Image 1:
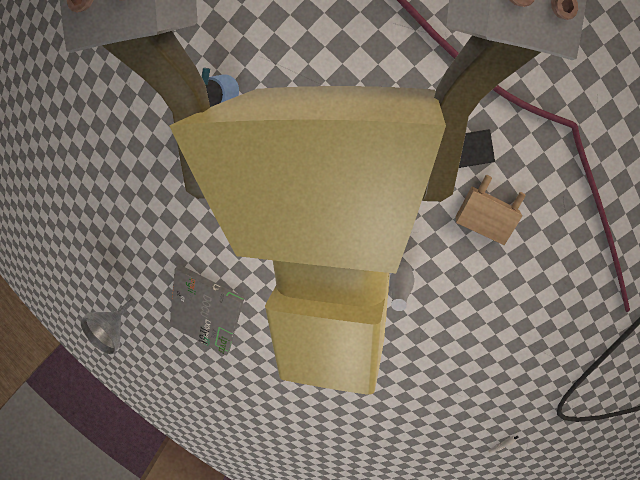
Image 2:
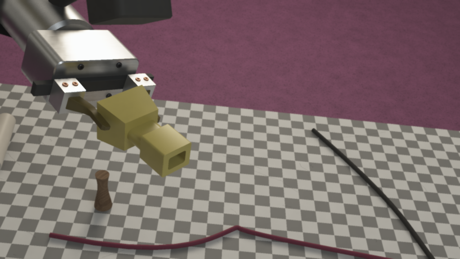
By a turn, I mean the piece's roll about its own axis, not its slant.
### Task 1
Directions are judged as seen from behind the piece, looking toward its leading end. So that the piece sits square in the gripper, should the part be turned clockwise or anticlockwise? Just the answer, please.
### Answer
Anticlockwise
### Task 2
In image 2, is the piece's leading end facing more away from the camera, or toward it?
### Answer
Toward
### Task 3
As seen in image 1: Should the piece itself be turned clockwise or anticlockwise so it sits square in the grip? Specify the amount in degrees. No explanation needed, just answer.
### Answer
14° anticlockwise
